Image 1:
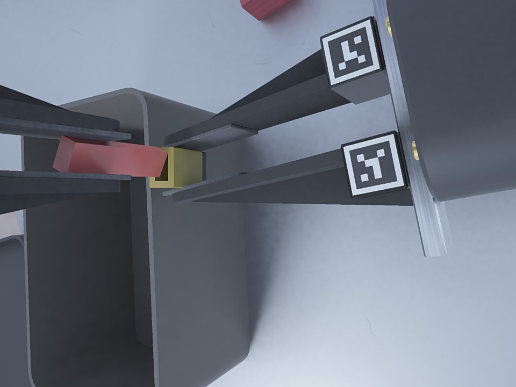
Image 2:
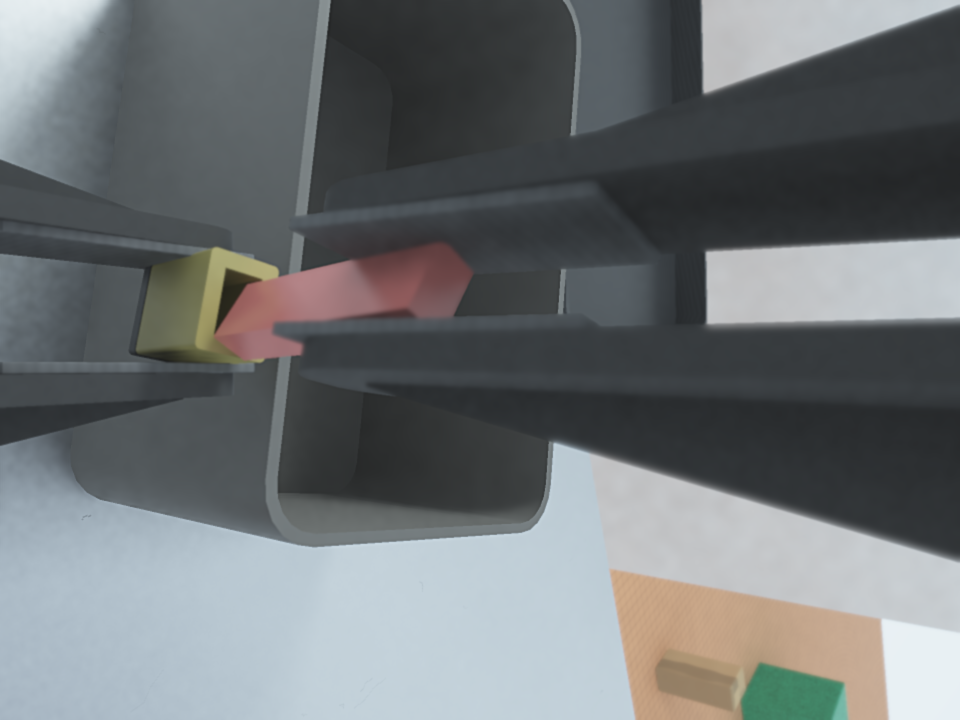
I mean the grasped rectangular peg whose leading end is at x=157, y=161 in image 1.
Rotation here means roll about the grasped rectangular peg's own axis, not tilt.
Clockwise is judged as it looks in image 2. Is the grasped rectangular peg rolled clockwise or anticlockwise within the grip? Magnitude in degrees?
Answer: Clockwise, 24°
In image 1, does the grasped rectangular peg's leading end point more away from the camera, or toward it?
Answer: Away
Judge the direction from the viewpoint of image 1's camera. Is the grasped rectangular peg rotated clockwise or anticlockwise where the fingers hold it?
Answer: Clockwise
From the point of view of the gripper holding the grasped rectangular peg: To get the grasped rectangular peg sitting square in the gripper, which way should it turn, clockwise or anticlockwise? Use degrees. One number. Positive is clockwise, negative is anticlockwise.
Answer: -24
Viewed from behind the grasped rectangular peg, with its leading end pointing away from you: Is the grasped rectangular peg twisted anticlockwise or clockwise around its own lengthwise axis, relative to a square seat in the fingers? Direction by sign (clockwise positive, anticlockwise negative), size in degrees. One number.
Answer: +24
